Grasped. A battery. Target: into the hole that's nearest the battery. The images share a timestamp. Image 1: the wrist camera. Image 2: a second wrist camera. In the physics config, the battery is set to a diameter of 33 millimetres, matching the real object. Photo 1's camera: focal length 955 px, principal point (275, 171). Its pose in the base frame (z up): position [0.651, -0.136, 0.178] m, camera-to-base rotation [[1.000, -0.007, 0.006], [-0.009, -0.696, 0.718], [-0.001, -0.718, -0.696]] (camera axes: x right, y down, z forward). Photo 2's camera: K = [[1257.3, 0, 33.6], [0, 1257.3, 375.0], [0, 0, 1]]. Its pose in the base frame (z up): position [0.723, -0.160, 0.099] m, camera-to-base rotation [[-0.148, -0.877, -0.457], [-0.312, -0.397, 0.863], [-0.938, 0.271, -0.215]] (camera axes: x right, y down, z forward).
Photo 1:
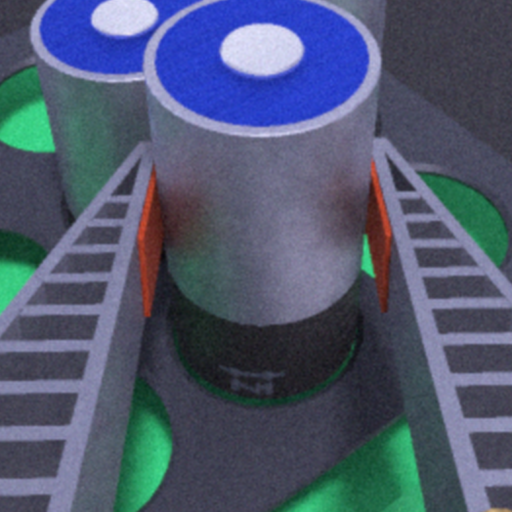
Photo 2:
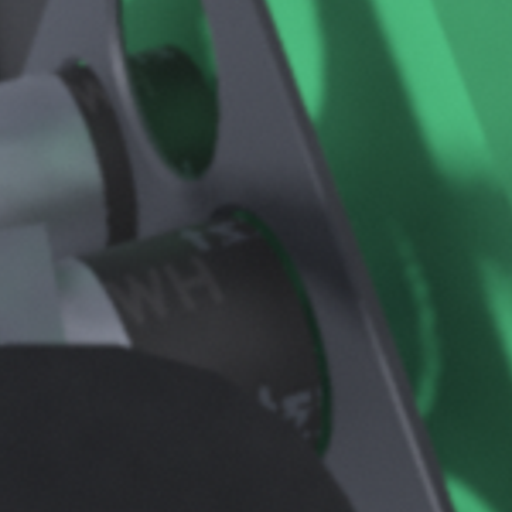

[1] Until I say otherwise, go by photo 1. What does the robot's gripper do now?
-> It's lined up and straight, so slide it straight in.
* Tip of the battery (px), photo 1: (266, 322)
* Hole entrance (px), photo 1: (264, 322)
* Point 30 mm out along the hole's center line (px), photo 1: (263, 209)
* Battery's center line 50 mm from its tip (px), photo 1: (263, 115)
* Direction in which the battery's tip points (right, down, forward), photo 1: [0.00, 0.72, 0.70]
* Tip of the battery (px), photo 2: (257, 341)
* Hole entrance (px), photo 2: (259, 343)
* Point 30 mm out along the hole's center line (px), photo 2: (37, 408)
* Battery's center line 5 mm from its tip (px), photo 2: (222, 352)
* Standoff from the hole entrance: 0.2 mm
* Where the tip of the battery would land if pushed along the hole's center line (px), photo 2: (259, 341)
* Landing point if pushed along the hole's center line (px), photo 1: (266, 323)

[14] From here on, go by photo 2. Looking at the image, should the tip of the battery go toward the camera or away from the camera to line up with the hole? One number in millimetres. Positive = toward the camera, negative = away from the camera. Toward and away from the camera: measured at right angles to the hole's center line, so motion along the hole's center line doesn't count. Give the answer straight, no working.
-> -0.2
